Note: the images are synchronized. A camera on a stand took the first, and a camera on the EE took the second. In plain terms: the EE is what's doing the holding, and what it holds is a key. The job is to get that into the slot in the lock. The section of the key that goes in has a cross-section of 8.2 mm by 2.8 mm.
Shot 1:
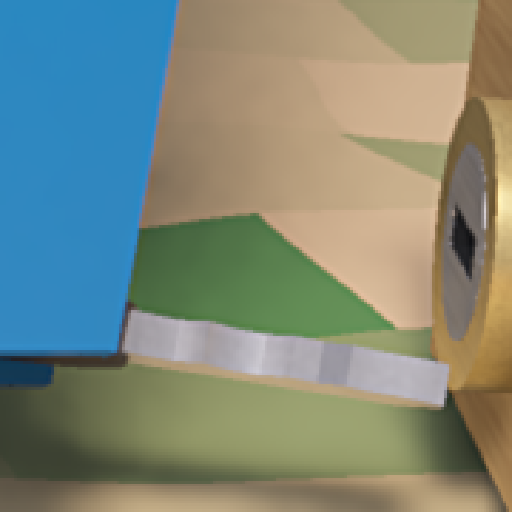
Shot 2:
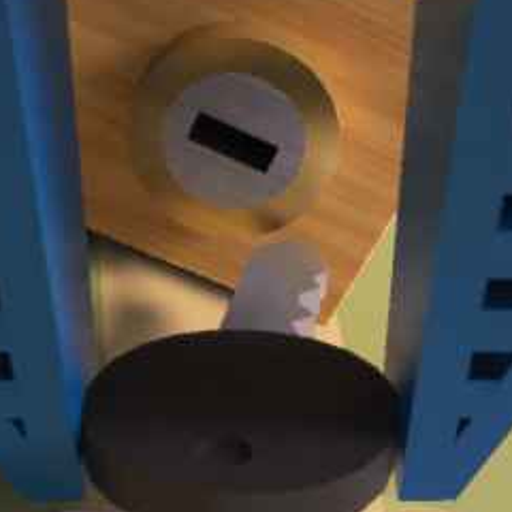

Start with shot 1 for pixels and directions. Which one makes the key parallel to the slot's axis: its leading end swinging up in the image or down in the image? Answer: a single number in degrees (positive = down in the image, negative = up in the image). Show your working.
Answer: Leading end at [445, 386]
20 mm back along its center line: [156, 340]
If it were straight, that would be at [154, 373]
The difference has a component of 32.3 px up in the image
At about 14.96 px/mm, that's 32.3 / 14.96 = 2.2 mm
Its back end leans asin(2.2 / 20) = 6° that way, so its leading end points down in the image
So: -6

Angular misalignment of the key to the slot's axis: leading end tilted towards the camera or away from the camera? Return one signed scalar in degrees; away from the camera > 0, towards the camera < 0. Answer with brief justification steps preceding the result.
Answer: If it were straight, the key would be seen about 78° from end-on
It's seen about 86° from end-on
Its back end leans 86 - 78 = 8° away from the camera, so its leading end points towards the camera
So: -8

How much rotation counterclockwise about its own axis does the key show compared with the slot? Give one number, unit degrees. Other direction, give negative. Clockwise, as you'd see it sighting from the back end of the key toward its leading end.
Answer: 25

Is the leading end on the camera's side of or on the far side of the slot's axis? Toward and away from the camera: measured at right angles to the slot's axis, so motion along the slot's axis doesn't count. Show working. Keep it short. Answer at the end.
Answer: Shot 1: leading end at [445, 386], slot at [463, 242]
Shot 2: leading end at [297, 253], slot at [233, 143]
Let g be the gap along the axis, d the offset away from shot 1's camera, and s the offset downward in shot 1
s ≈ 10.1 mm
In shot 1 it looks 0.5 mm out along the axis: 0.98 g + 0.21 d = 0.5
In shot 2 it looks 8.0 mm across the axis (right is positive): -1.0 d + 0.01 s = 8.0
Solving: g = 2.2 mm, d = -7.9 mm
So: camera's side
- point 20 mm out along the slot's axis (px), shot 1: [185, 225]
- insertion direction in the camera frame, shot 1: [0.95, 0.10, 0.30]
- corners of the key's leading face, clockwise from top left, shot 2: [286, 239], [310, 241], [309, 266], [285, 264]
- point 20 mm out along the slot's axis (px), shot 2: [220, 243]
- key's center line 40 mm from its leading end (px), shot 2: [224, 470]
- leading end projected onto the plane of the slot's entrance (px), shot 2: [297, 242]
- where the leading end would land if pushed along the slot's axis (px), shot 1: [477, 388]

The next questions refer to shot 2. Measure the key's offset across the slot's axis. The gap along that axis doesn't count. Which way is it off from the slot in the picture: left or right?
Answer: Right

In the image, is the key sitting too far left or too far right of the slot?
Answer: Right

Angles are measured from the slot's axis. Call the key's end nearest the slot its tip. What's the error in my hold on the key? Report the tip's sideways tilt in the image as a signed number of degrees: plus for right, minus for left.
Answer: 8°
